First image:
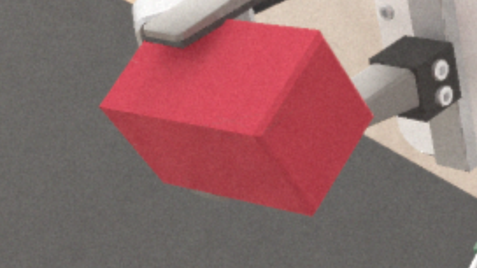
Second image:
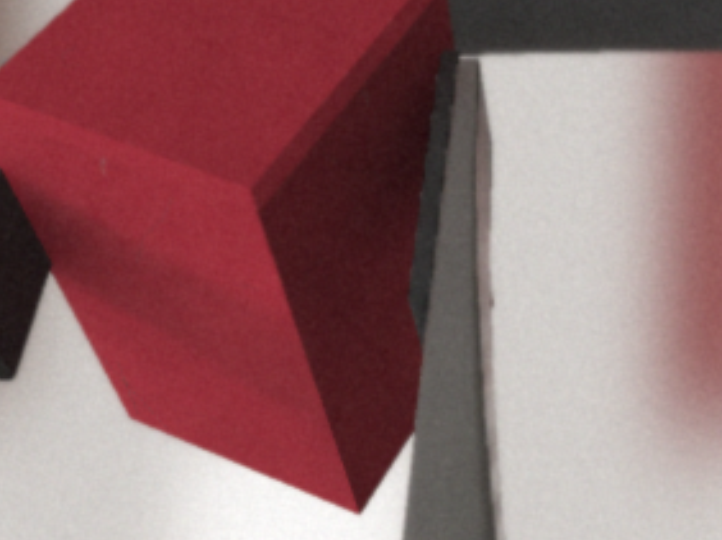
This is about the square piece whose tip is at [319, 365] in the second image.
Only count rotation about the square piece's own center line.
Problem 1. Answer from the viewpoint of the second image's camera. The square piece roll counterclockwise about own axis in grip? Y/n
no
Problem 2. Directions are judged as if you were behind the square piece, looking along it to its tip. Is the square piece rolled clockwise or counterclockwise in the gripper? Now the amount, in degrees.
clockwise, 24°
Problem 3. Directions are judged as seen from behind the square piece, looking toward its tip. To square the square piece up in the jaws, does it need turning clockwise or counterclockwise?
counterclockwise
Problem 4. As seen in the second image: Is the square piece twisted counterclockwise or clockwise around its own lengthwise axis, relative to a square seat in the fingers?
clockwise
